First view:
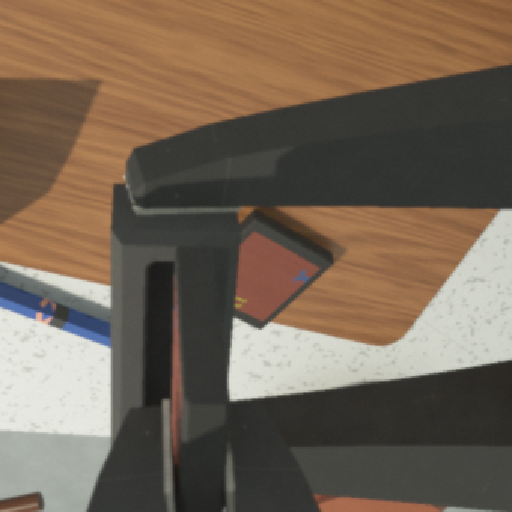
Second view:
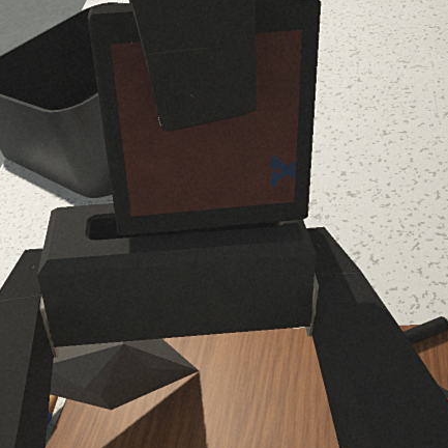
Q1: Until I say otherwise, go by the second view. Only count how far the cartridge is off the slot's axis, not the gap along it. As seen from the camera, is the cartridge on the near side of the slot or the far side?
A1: near
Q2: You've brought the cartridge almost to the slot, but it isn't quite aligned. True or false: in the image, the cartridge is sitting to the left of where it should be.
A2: False
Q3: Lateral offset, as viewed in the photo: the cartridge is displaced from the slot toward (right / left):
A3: Right
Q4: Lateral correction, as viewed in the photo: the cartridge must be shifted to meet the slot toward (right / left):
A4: Left
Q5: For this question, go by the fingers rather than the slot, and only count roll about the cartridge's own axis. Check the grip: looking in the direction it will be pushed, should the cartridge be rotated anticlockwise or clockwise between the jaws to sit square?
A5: It should be rotated anticlockwise between the jaws.
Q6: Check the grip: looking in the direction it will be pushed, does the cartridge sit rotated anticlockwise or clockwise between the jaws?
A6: It sits rotated clockwise between the jaws.
